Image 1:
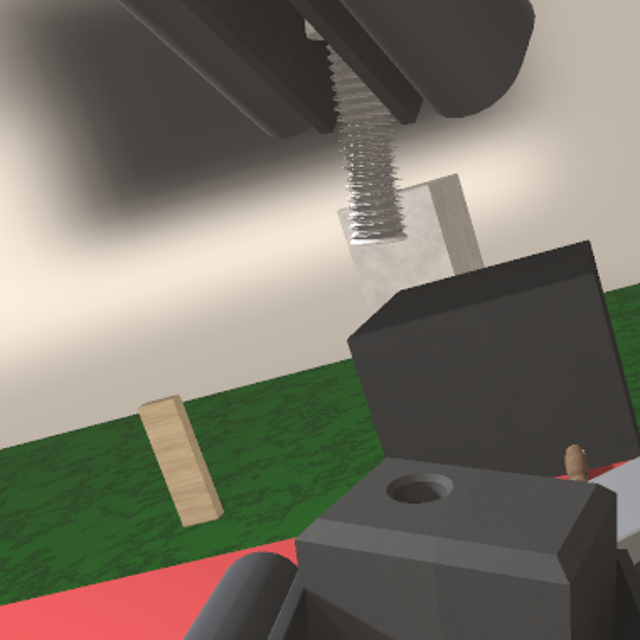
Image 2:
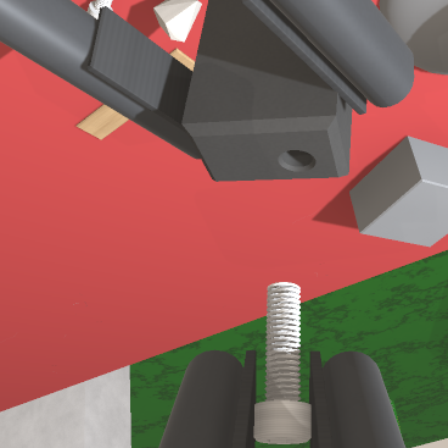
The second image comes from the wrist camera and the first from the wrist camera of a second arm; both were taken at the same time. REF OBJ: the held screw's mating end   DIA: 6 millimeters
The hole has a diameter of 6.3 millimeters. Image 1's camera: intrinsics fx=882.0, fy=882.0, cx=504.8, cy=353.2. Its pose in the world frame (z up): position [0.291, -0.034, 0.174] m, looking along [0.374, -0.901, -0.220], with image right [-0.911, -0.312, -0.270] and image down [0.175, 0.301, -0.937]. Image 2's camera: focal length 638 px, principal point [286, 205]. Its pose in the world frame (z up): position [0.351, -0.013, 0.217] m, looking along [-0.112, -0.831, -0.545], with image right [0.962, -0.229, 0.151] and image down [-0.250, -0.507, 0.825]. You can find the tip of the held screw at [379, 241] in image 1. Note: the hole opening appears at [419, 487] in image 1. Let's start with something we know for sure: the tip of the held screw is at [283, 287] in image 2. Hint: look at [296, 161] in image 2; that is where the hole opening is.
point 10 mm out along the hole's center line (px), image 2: [292, 203]

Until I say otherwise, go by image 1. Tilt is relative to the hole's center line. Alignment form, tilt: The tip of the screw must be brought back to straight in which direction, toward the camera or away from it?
The tip must be brought back 5° away from the camera.

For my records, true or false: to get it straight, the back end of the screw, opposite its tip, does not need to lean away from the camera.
True
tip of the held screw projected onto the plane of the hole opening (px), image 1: [400, 500]
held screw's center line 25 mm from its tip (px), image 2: [282, 437]
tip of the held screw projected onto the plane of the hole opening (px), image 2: [297, 151]
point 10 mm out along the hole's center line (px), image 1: [414, 406]

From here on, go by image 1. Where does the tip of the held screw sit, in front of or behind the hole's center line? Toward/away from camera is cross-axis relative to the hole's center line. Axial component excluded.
in front

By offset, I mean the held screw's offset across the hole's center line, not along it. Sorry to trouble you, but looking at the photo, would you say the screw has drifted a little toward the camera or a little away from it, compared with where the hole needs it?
toward
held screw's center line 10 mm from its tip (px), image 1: [368, 141]

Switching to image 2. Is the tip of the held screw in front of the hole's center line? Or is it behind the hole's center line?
in front

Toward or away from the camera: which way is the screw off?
Toward the camera

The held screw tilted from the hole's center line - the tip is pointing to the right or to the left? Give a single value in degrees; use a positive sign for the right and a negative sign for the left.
-5
